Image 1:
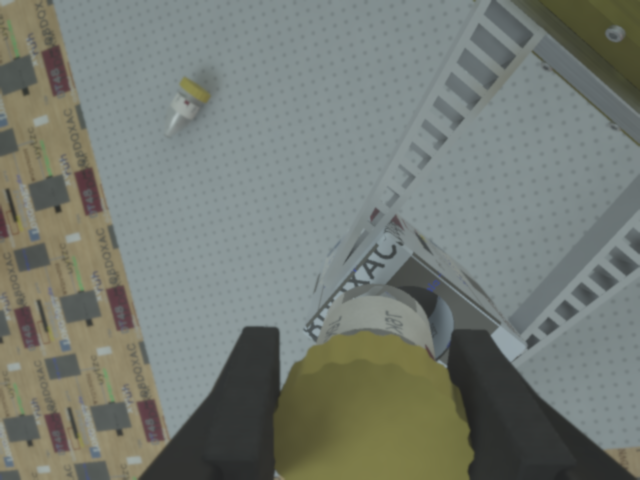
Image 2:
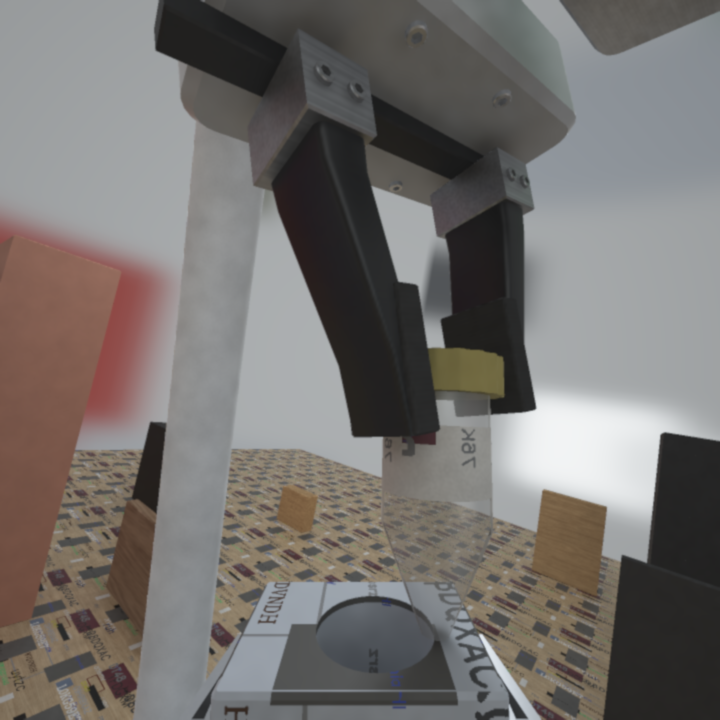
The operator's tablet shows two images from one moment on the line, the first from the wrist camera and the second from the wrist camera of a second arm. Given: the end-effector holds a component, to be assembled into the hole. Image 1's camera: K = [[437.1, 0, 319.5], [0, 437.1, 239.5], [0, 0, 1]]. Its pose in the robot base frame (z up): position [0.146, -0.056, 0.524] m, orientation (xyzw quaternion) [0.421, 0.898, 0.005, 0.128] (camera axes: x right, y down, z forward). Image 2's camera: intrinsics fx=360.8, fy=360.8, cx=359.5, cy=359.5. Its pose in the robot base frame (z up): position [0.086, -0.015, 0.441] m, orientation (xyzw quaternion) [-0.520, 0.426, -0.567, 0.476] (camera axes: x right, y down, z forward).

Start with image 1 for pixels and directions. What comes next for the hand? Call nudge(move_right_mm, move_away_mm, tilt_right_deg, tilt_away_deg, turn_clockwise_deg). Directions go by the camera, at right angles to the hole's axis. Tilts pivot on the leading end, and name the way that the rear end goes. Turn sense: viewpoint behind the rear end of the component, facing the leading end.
nudge(7.0, 13.2, 5, -1, 0)
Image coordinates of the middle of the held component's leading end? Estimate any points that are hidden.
(378, 296)
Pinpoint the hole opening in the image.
(408, 329)
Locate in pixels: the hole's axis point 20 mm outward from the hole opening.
(416, 359)
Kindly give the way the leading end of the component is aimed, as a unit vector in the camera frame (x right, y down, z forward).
[0.16, -0.27, 0.95]
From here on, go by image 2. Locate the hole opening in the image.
(374, 628)
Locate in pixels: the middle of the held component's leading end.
(435, 632)
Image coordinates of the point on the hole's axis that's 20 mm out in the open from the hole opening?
(374, 545)
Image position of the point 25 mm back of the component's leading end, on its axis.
(435, 524)
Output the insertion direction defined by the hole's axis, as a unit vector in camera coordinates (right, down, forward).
[0.00, 1.00, -0.10]
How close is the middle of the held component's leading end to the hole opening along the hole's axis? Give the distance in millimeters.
1 mm
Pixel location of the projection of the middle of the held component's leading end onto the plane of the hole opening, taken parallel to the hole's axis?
(435, 635)
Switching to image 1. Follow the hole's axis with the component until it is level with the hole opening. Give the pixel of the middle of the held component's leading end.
(378, 295)
